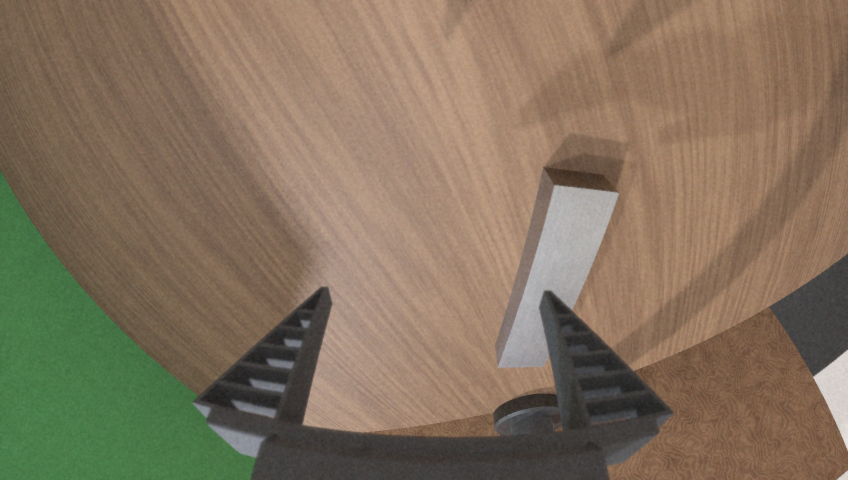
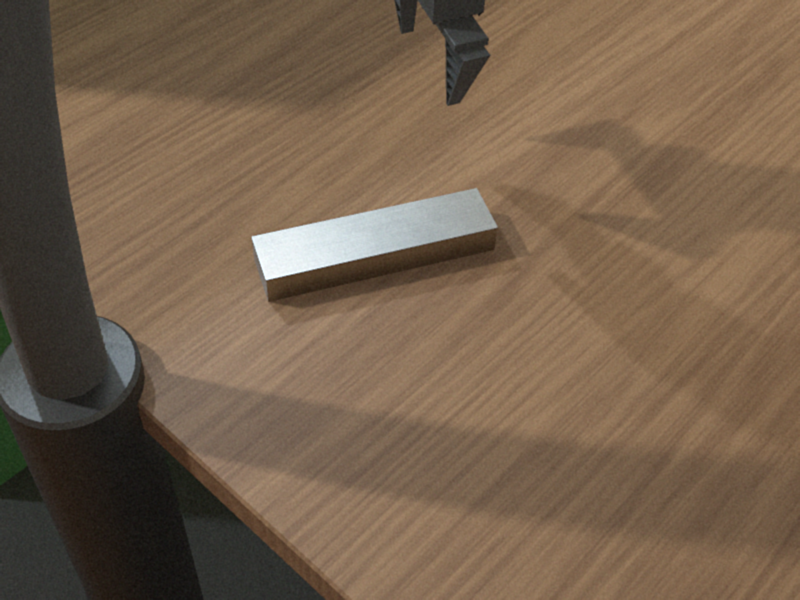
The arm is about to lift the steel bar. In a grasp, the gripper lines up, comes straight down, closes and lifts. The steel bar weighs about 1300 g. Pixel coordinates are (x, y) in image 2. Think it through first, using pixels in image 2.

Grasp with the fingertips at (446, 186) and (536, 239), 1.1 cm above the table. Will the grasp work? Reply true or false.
Way in: clear.
The fingers overlap it by 1.3 cm from their tips.
They meet a corner or a slope.
That's too steep for friction to hold.
Answer: false
